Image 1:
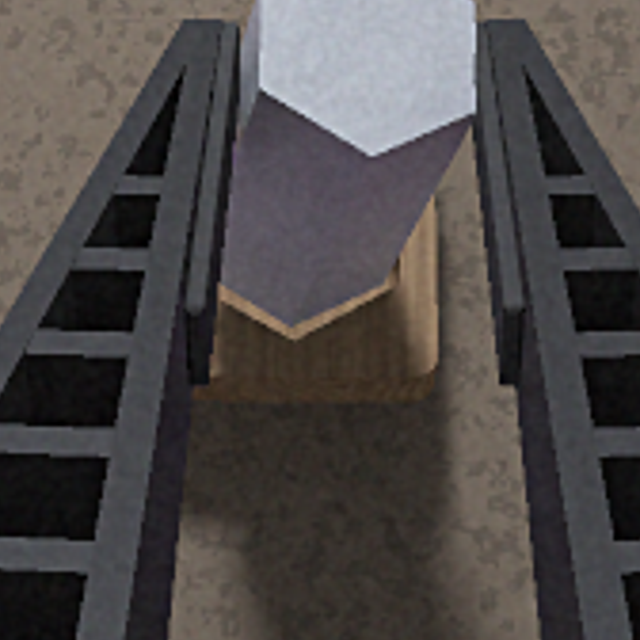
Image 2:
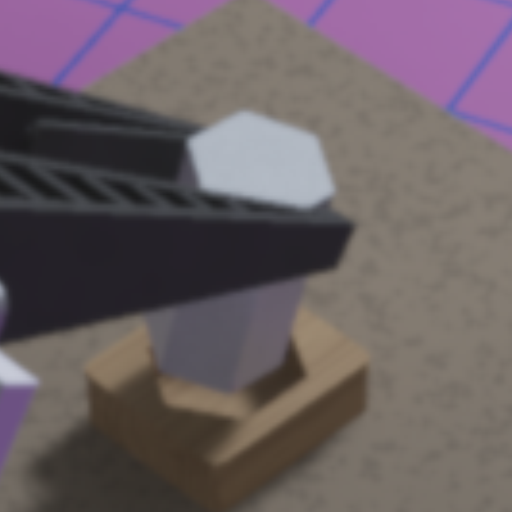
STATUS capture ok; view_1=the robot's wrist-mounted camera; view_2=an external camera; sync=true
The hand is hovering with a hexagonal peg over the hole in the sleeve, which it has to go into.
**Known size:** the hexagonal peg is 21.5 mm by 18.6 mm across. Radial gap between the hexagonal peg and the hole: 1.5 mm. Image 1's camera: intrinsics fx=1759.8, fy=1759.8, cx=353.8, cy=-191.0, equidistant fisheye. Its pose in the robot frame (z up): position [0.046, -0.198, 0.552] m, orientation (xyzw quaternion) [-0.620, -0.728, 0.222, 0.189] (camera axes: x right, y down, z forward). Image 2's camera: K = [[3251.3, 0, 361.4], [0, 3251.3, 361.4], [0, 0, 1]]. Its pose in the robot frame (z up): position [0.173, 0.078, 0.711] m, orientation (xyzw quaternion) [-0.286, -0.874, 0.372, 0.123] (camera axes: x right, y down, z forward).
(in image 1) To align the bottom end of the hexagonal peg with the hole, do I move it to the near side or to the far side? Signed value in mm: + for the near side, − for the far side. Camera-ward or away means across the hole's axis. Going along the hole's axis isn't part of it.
-2.6
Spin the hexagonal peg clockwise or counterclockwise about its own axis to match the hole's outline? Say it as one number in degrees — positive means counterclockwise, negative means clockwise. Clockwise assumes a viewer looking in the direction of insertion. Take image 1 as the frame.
0
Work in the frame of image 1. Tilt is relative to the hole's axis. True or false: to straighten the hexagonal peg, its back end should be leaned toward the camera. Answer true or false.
true
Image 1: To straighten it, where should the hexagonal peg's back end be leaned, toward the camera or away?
It should be leaned toward the camera.
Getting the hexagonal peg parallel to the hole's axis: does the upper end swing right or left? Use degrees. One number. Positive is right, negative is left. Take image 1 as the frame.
-13
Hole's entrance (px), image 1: (295, 227)
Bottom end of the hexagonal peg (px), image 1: (291, 230)
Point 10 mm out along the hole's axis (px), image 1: (292, 192)
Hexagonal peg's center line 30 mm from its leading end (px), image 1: (353, 83)
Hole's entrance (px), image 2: (227, 362)
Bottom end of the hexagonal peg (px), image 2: (212, 339)
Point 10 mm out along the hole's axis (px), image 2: (225, 312)
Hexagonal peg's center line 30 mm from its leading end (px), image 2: (252, 199)
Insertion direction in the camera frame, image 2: [0.00, 0.72, 0.69]
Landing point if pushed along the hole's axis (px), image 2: (213, 370)
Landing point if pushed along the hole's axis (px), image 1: (293, 250)
